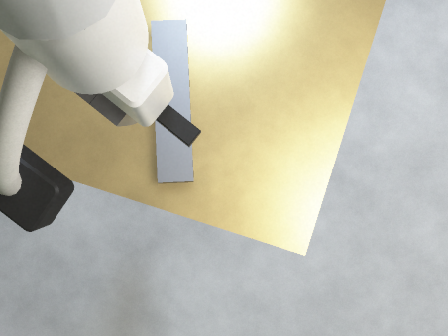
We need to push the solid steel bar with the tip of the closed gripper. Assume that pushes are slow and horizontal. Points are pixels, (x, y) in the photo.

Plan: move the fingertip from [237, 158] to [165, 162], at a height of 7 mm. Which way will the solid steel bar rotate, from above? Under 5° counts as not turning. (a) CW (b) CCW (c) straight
a
